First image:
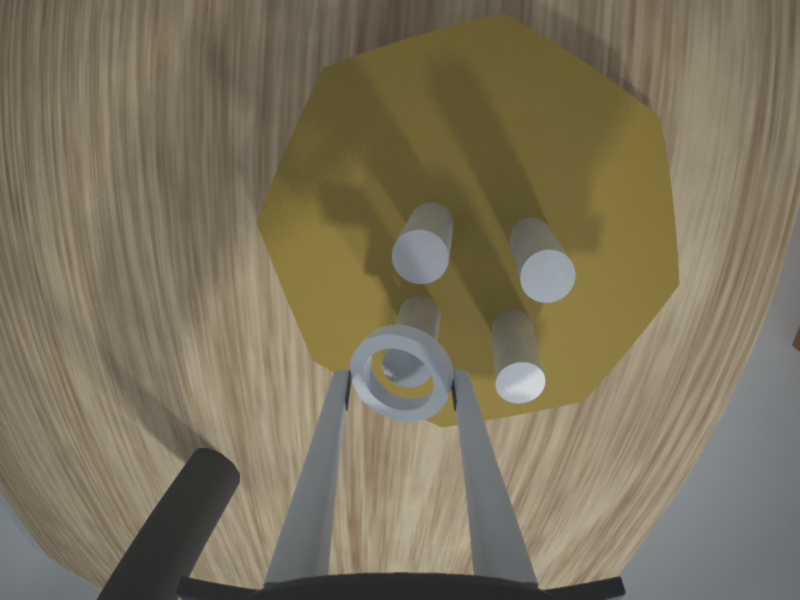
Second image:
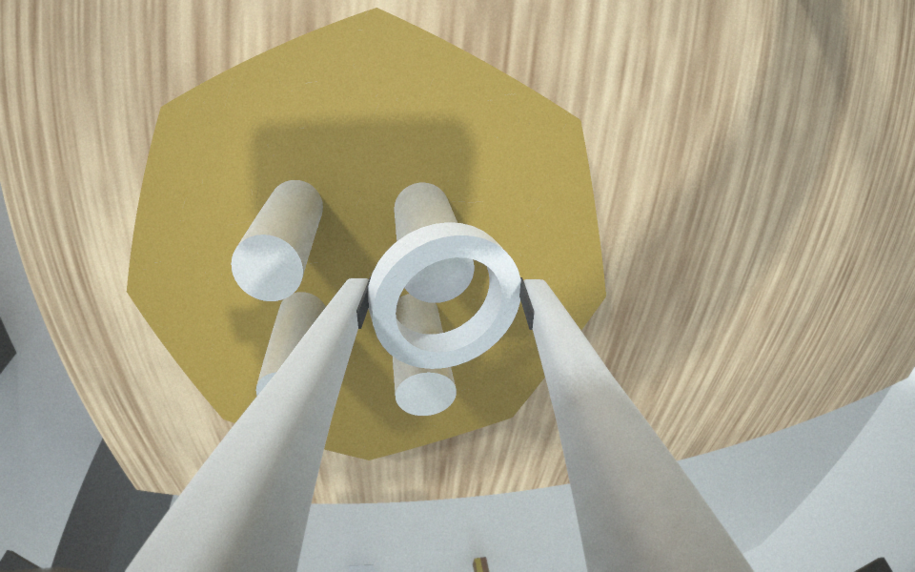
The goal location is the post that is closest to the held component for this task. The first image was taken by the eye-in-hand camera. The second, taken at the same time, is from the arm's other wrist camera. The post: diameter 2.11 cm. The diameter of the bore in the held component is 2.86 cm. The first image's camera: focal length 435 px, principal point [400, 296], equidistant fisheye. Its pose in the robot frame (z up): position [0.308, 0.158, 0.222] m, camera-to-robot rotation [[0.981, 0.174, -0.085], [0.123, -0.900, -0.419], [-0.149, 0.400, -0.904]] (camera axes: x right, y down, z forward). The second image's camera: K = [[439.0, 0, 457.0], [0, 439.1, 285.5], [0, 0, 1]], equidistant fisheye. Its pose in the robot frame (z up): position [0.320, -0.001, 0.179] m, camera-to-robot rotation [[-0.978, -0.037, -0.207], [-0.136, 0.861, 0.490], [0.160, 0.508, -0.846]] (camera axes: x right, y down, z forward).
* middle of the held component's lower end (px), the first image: [404, 369]
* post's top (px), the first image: [406, 366]
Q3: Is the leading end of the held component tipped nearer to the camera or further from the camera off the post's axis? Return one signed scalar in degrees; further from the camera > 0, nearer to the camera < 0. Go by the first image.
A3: -2
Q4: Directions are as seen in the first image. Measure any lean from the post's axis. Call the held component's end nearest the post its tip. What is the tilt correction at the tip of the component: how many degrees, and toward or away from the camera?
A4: 2° away from the camera
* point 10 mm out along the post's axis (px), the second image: [441, 289]
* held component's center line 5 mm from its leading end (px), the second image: [446, 300]
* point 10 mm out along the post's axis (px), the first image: [403, 380]
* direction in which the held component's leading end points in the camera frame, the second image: [-0.32, -0.49, 0.81]
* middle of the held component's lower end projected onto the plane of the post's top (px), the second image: [438, 279]
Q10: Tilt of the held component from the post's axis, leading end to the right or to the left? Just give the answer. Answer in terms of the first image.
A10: right
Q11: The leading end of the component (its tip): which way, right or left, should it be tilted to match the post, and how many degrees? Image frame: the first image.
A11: Left, 9°
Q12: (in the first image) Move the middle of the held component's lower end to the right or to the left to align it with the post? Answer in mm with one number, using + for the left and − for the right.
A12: -0.7
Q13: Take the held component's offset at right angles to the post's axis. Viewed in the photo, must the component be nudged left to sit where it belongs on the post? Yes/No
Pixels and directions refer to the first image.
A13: No
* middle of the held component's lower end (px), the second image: [440, 291]
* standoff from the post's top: 6.2 mm
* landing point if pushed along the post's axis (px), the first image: [406, 361]
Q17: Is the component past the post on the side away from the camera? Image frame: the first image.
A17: No
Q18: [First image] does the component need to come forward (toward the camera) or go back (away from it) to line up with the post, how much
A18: back, 2.7 mm
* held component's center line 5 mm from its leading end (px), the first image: [400, 375]
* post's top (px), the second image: [437, 271]
